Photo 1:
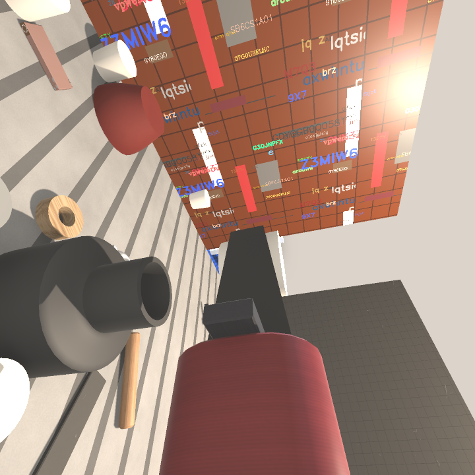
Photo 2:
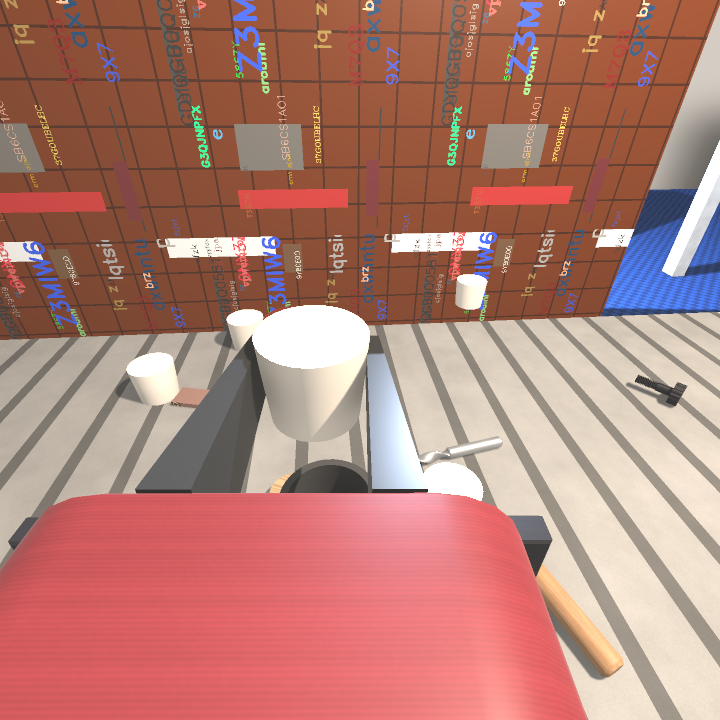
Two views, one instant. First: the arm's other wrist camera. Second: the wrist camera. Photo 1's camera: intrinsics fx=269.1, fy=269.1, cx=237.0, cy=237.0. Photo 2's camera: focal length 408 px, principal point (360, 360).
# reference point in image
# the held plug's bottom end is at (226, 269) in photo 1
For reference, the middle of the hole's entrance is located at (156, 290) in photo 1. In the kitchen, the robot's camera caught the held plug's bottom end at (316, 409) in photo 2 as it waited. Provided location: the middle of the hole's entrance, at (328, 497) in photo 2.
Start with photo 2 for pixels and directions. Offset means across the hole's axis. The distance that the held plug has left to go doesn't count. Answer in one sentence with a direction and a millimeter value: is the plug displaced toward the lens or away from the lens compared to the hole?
It is displaced 4.4 mm away from the lens.
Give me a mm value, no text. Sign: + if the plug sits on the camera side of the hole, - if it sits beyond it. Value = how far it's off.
-4.4
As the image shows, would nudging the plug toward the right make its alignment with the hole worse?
No
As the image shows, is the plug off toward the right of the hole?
No
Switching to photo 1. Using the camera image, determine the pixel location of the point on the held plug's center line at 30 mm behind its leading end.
(280, 263)
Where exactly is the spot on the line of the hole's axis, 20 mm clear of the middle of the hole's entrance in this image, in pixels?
(188, 285)
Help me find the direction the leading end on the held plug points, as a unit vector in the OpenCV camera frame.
[-0.97, 0.14, 0.19]
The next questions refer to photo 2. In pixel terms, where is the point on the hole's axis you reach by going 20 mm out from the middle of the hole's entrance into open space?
(326, 463)
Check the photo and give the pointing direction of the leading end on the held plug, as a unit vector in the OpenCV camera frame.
[-0.02, 0.81, 0.59]
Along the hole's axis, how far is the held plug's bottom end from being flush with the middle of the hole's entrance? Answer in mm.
42.9 mm
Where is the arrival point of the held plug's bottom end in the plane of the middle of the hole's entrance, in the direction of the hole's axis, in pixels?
(321, 489)
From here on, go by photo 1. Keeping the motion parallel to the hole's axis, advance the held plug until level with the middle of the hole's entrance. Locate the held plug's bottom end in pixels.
(156, 281)
